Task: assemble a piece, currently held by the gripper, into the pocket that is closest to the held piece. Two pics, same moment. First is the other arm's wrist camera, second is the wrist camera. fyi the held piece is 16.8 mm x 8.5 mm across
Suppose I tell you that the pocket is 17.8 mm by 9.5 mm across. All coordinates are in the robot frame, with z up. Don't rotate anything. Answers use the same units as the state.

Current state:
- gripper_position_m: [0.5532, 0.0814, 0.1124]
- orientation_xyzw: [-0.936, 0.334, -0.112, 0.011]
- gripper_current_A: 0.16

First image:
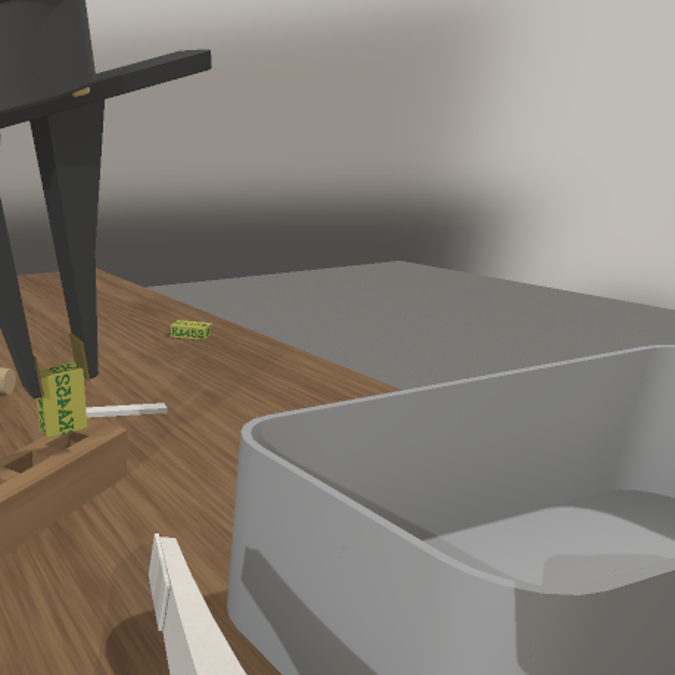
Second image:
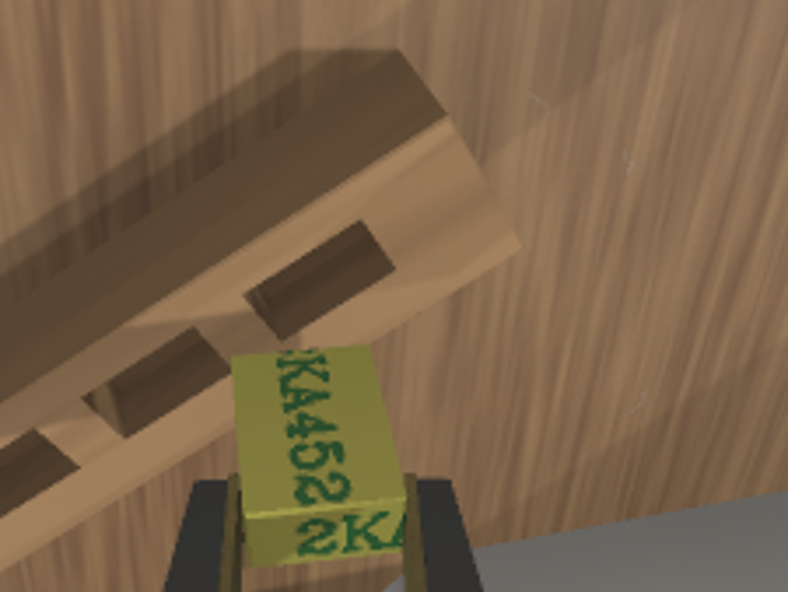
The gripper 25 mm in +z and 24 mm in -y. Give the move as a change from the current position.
[0.0000, -0.0240, 0.0250]
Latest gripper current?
0.16 A
